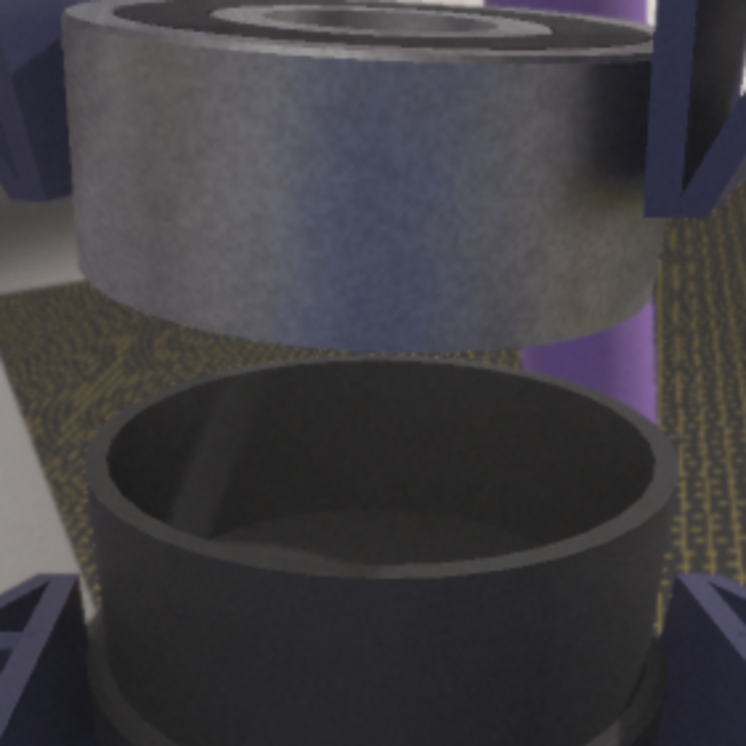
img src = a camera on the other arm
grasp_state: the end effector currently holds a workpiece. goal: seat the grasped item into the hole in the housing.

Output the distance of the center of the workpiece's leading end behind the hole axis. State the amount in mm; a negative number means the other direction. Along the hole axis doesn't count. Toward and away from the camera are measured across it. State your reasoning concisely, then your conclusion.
Leading end at (363, 258), hole at (376, 441)
Gap along the axis ≈ 11.4 mm
Pushed straight in, it lands at (360, 430)
Its miss has a component of 11.2 px away from the viewer
Scale that way ≈ 5.37 px/mm
Offset = 11.2 / 5.37 = 2.1 mm
Final answer: 2.1

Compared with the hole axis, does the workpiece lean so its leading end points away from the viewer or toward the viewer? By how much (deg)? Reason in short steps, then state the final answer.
Leading end at (363, 258)
10 mm back along its center line: (375, 82)
If it were straight, that would be at (365, 81)
The difference has a component of 0.5 px toward the viewer
At about 1.53 px/mm, that's 0.5 / 1.53 = 0.3 mm
Its back end leans asin(0.3 / 10) = 2° that way, so its leading end points away from the viewer
Final answer: away, 2°

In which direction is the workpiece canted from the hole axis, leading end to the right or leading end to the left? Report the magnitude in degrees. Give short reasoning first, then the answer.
Leading end at (363, 258)
10 mm back along its center line: (375, 82)
If it were straight, that would be at (365, 81)
The difference has a component of 9.9 px to the right
At about 17.23 px/mm, that's 9.9 / 17.23 = 0.6 mm
Its back end leans asin(0.6 / 10) = 3° that way, so its leading end points to the left
Final answer: left, 3°

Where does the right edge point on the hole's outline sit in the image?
(649, 443)

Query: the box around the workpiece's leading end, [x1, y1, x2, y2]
[78, 196, 652, 352]

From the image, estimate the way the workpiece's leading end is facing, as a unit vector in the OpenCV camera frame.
[-0.04, 0.83, 0.55]
